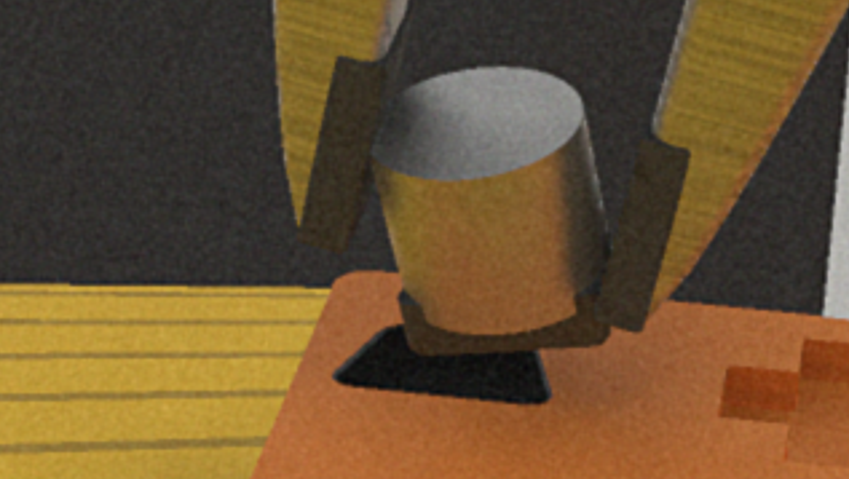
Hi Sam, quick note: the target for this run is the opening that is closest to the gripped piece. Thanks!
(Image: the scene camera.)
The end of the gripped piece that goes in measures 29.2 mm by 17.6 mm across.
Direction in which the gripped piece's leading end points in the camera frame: [0.18, 0.74, 0.65]
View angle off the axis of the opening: 61 degrees

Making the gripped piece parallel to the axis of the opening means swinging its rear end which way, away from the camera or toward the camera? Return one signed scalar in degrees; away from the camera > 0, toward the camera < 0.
11

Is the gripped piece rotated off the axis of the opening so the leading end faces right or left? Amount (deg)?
12 degrees right

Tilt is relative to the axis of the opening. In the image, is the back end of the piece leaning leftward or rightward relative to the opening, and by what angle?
Leftward, 12°

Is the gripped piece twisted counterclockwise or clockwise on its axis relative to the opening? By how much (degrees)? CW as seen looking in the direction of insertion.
0 degrees
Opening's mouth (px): x=450, y=362
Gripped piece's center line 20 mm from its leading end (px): x=491, y=202
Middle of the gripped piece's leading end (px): x=517, y=313
